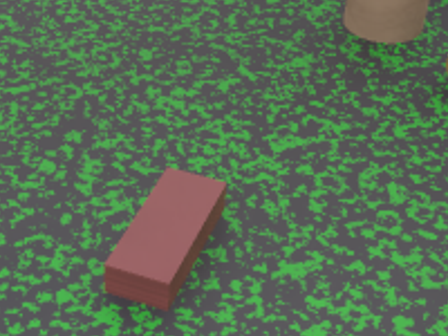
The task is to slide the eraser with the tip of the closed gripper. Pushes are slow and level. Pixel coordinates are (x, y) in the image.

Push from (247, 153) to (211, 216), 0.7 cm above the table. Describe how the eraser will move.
It slides, and turns clockwise by about 15° (seen from above).
